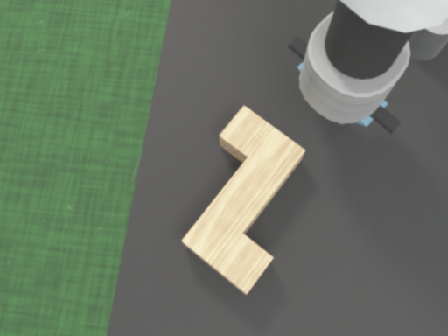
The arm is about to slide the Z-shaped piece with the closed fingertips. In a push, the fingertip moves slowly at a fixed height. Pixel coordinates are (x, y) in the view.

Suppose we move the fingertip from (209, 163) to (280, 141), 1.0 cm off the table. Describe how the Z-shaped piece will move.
It slides, and turns clockwise by about 30° (seen from above).
